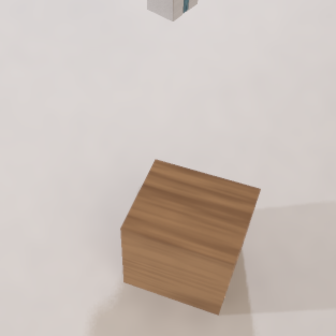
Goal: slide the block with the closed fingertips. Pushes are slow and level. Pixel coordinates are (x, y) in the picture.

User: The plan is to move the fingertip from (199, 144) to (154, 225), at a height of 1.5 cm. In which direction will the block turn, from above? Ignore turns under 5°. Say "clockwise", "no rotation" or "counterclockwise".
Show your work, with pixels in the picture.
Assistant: In the picture, it goes mostly down.
The center of mass is at (187, 238). Projected to the push's height, it's at (186, 245).
The push's line passes left of the center of mass.
Pushing down, left of the center of mass, turns it counterclockwise.
Answer: counterclockwise
